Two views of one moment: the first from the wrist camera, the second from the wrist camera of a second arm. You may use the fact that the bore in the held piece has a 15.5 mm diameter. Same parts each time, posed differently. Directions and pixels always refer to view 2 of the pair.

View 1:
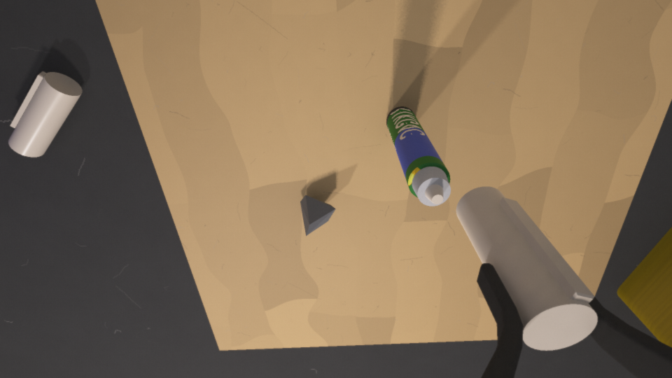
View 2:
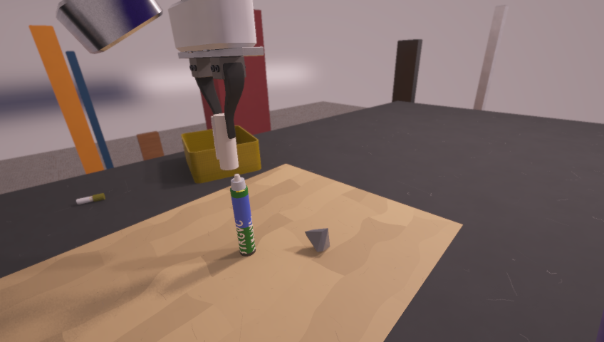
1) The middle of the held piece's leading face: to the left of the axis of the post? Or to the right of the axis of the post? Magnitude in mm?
6.1 mm left
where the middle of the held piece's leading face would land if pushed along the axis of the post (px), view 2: x=230, y=170

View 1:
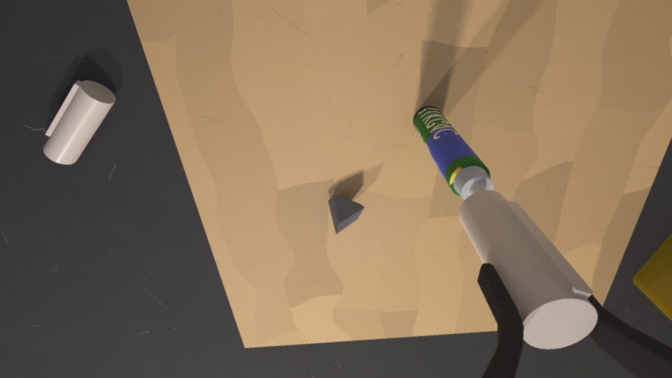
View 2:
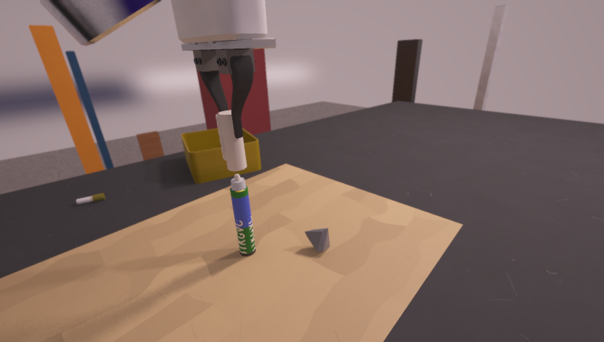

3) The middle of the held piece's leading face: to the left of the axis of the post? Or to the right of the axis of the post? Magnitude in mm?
1.5 mm right
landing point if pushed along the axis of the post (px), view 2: x=238, y=175

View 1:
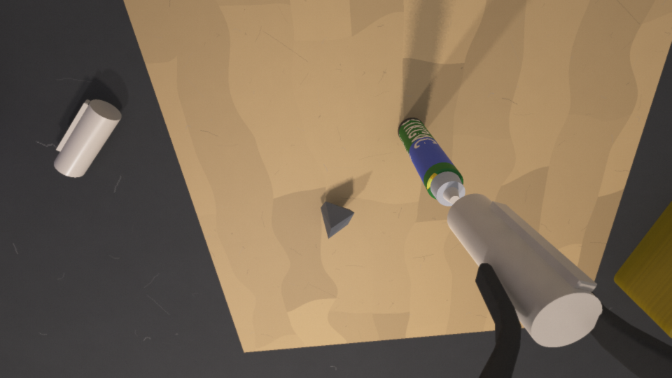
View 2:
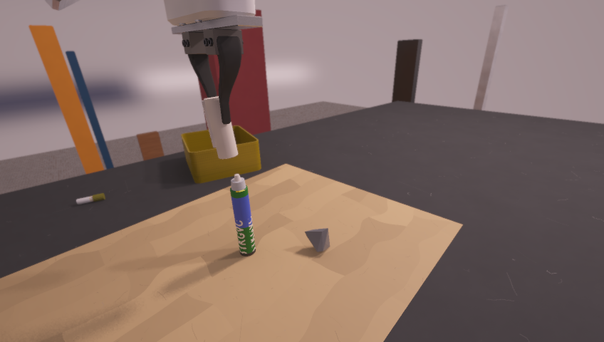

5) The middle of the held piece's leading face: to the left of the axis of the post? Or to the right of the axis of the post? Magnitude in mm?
5.3 mm left
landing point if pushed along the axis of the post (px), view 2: x=231, y=177

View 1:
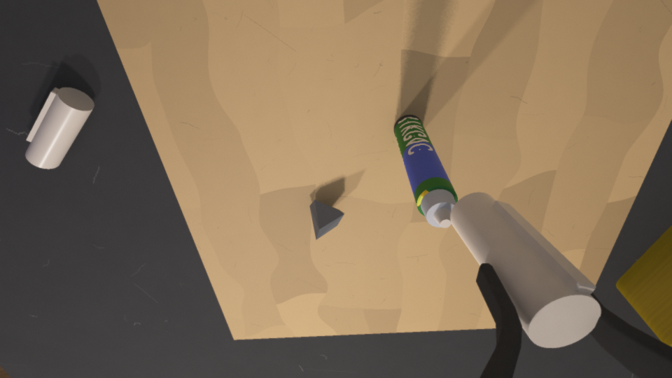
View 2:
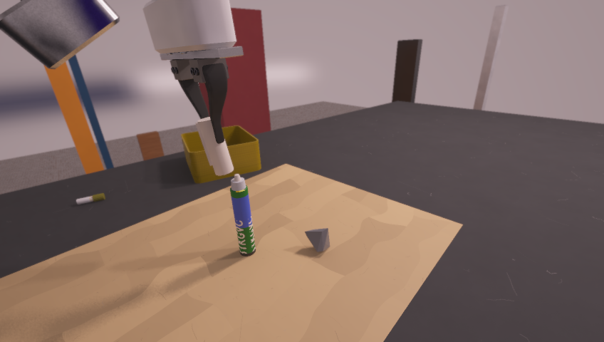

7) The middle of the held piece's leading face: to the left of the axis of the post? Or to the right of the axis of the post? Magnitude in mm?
11.2 mm left
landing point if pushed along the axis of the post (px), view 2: x=225, y=174
